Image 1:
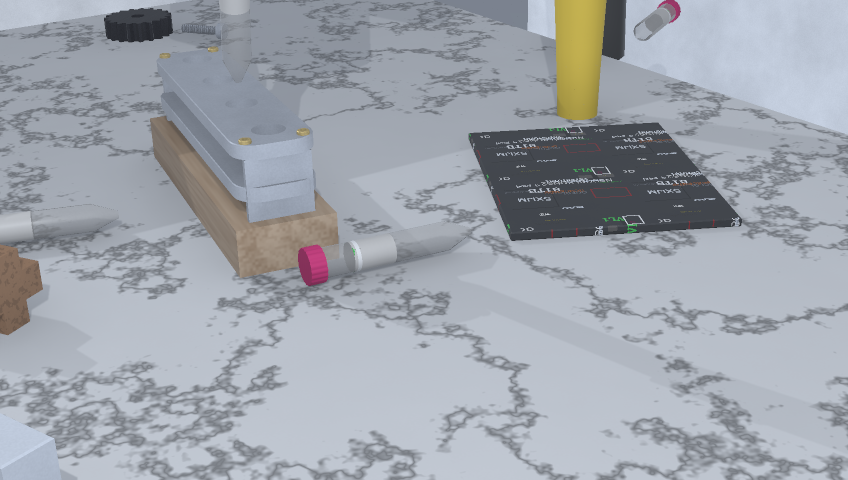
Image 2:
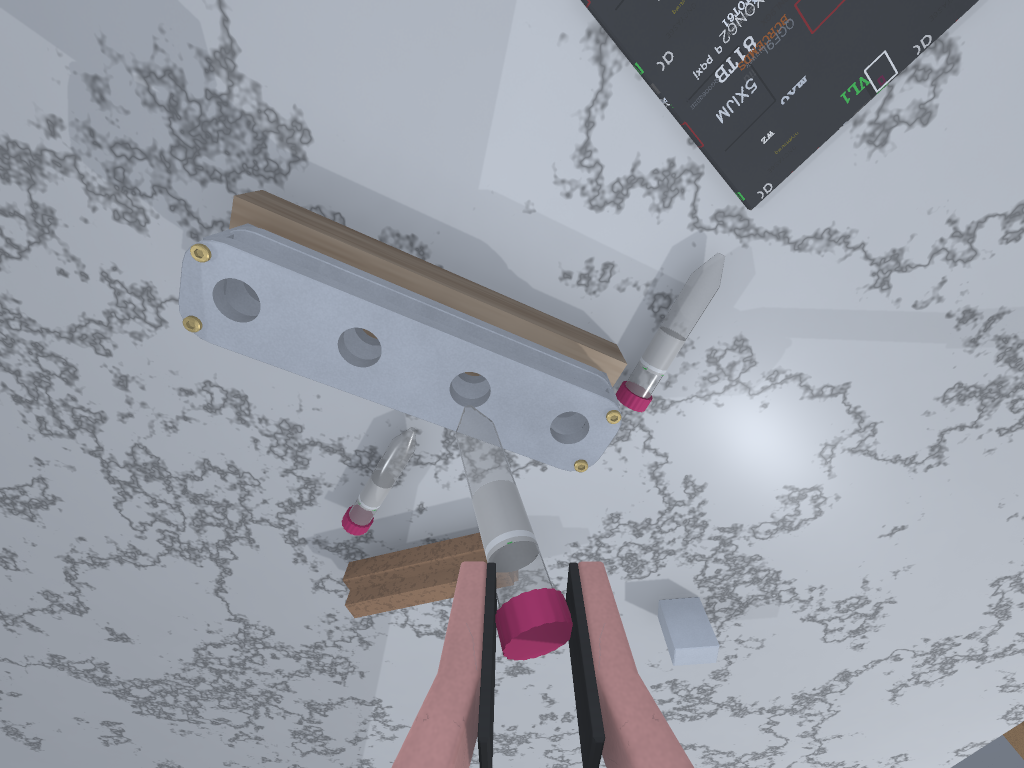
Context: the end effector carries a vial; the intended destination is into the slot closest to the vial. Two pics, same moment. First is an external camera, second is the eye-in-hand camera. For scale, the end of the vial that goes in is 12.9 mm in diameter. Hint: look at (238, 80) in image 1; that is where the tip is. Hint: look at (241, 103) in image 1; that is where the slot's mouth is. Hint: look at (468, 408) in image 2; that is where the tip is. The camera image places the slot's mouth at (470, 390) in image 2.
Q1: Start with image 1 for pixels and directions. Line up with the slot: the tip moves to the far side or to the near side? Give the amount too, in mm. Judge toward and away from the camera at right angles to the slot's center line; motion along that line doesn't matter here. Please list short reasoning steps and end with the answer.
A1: Image 1: tip at (238, 80), slot at (241, 103)
Image 2: tip at (468, 408), slot at (470, 390)
Let g be the gap along the axis, d the offset away from image 1's camera, and s the offset to the right in image 1
s ≈ -0.8 mm
In image 1 it looks 9.9 mm out along the axis: 0.95 g + 0.3 d = 9.9
In image 2 it looks 0.3 mm across the axis (right is positive): -0.87 d + 0.48 s = 0.3
Solving: g = 10.7 mm, d = -0.8 mm
So: far side, 0.8 mm
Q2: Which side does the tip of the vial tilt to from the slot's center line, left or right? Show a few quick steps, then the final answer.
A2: Tip at (238, 80)
30 mm back along its center line: (235, 22)
If it were straight, that would be at (232, 14)
The difference has a component of 2.6 px right
At about 2.33 px/mm, that's 2.6 / 2.33 = 1.1 mm
Its back end leans asin(1.1 / 30) = 2° that way, so its tip points left
So: left
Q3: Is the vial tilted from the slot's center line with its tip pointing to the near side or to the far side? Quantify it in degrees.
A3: far side, 18°
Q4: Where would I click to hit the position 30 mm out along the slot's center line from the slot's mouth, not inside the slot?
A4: (236, 38)
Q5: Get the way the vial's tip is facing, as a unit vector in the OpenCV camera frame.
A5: [-0.07, 0.75, 0.66]
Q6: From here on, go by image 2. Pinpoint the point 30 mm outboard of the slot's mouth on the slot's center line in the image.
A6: (462, 439)
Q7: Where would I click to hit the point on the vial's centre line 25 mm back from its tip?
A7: (484, 462)
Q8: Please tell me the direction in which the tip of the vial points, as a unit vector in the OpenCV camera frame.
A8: [-0.27, -0.60, 0.75]
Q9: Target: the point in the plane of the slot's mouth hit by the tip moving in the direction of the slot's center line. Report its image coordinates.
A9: (470, 392)
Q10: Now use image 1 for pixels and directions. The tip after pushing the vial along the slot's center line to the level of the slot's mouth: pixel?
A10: (240, 103)
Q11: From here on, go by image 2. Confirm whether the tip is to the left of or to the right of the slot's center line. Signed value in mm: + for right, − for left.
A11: 0.3
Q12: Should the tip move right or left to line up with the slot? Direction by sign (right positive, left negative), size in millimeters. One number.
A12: -0.3
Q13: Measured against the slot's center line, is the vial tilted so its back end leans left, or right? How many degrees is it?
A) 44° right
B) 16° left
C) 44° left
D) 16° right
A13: D
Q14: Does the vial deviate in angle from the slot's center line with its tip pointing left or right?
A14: left
